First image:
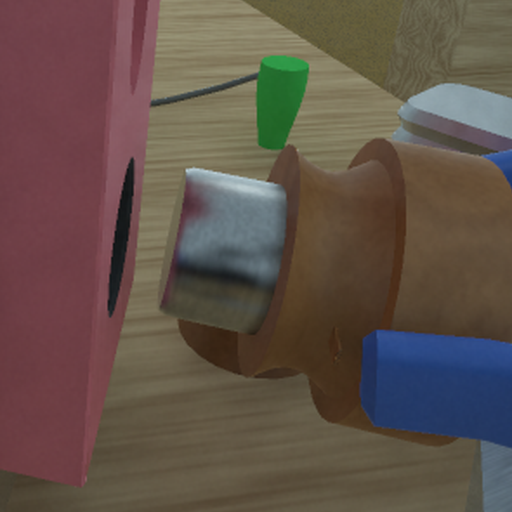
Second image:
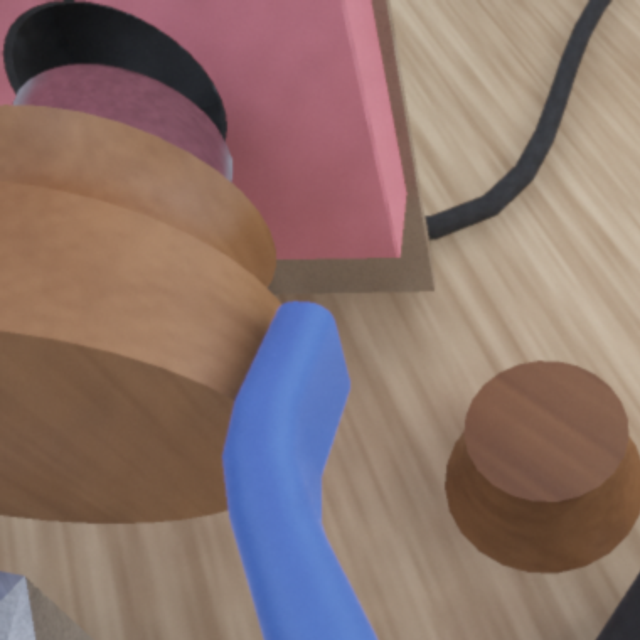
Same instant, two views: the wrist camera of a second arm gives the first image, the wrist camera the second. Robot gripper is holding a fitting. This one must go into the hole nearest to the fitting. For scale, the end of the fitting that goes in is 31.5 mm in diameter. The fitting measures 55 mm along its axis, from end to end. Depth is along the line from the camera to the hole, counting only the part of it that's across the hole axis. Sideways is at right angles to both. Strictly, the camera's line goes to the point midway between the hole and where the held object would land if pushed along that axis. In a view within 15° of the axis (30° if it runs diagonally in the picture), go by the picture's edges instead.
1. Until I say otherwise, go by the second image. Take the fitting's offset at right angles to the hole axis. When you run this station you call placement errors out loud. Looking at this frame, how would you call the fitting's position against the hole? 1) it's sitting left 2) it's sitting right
2
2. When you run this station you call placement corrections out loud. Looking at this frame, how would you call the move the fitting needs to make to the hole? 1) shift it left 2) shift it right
1
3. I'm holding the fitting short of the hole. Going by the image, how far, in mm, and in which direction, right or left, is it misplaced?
3.7 mm, right
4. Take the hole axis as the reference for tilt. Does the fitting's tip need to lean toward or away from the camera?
It needs to lean away from the camera.
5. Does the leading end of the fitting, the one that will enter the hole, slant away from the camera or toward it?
toward
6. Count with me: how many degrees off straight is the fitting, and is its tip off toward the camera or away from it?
3 degrees, toward the camera.
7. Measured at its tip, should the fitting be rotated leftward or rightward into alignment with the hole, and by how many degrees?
Rightward, 5°
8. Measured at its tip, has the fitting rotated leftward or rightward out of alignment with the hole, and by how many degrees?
Leftward, 5°
